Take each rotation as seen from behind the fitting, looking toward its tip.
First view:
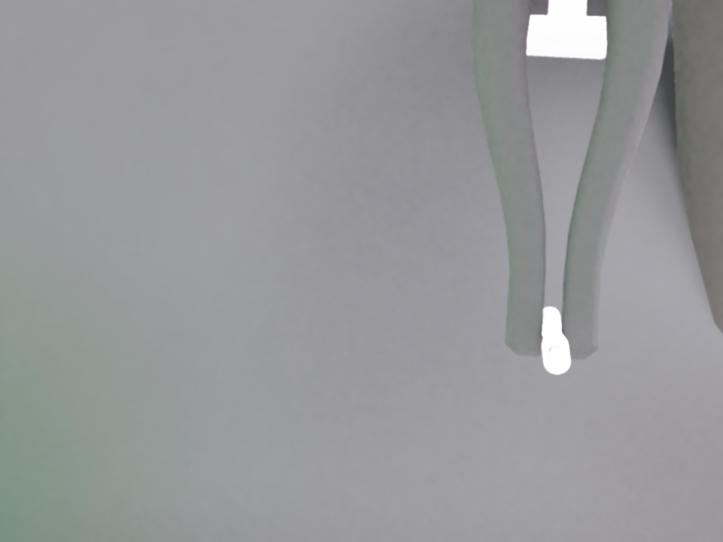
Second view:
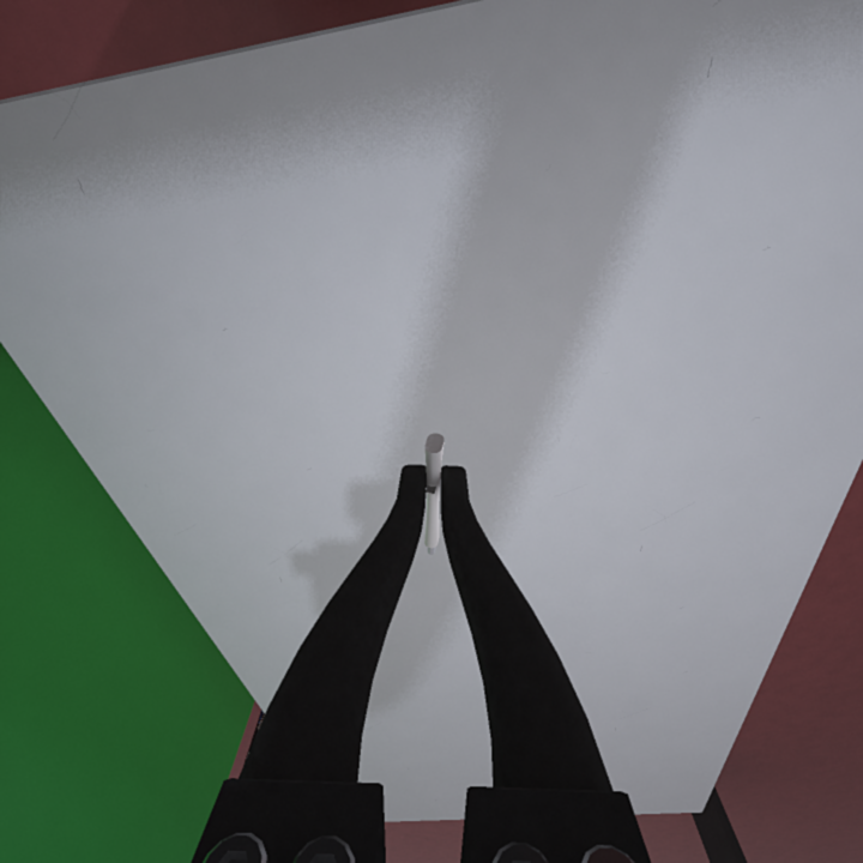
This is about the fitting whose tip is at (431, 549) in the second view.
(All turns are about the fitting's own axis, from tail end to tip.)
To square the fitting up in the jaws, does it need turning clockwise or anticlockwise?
Anticlockwise

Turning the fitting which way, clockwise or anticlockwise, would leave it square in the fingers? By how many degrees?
Anticlockwise, 10 degrees

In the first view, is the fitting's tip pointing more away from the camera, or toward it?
Toward
